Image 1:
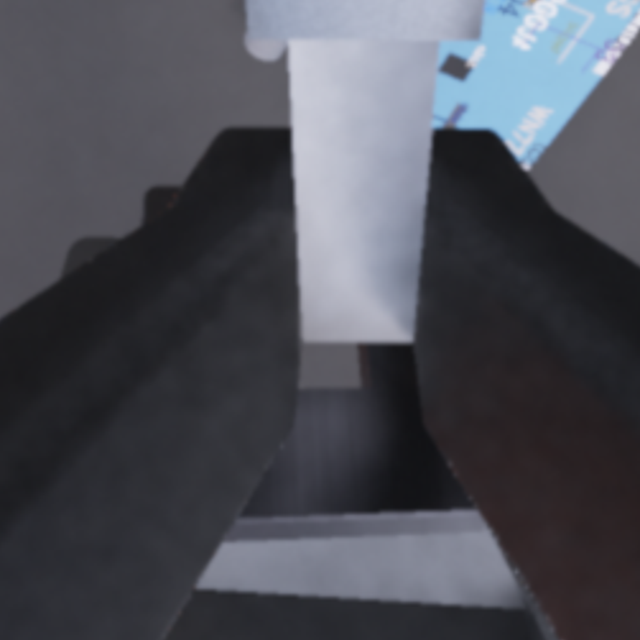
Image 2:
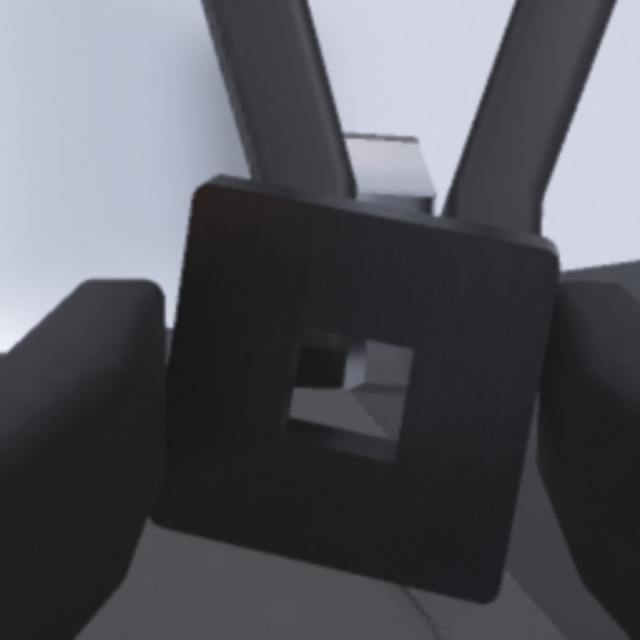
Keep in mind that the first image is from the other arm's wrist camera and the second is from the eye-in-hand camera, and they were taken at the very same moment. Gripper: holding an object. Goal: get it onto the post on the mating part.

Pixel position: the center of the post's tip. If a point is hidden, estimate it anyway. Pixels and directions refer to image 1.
(357, 301)
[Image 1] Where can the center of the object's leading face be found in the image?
(311, 333)
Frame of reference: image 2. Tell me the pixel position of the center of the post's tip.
(396, 355)
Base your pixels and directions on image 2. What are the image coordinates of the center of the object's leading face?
(352, 375)
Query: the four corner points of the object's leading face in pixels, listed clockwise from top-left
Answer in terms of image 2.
(208, 170), (561, 239), (497, 580), (160, 500)
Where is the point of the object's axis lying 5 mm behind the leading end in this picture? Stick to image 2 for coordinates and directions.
(345, 394)
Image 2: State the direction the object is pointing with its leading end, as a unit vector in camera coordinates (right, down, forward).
[0.15, -0.10, 0.98]
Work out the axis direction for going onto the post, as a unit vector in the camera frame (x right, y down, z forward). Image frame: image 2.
[-0.01, -0.12, 0.99]
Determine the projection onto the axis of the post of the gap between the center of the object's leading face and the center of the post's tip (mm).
6.5 mm
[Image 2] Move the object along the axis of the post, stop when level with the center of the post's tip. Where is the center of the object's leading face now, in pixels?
(352, 352)
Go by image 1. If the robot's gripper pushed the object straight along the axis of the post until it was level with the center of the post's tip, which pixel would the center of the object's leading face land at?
(310, 301)
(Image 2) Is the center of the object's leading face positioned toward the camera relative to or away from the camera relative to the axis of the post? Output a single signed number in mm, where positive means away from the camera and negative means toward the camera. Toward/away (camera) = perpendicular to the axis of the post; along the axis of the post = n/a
-0.7
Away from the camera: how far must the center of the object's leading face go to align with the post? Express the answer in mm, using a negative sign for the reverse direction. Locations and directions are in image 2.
+0.7
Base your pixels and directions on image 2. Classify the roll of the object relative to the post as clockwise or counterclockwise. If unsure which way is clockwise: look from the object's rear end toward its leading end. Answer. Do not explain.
Clockwise
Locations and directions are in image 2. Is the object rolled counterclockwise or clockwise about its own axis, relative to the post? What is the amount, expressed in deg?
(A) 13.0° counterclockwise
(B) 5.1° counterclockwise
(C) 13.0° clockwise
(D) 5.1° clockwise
D
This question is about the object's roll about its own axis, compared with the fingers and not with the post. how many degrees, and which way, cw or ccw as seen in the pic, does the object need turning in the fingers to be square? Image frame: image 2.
8.5° ccw
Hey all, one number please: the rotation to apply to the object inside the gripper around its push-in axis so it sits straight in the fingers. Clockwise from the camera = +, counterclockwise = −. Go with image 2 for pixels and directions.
-8.5°
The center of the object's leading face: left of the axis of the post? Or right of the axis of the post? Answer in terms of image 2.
Left
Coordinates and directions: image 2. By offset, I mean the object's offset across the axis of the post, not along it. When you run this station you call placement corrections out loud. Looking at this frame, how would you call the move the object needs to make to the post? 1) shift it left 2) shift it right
2
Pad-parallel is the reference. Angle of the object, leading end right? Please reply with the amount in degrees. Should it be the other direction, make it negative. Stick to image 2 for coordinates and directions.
+9.2
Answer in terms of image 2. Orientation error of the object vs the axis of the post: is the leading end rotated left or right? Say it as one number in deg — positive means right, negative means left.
+9.1
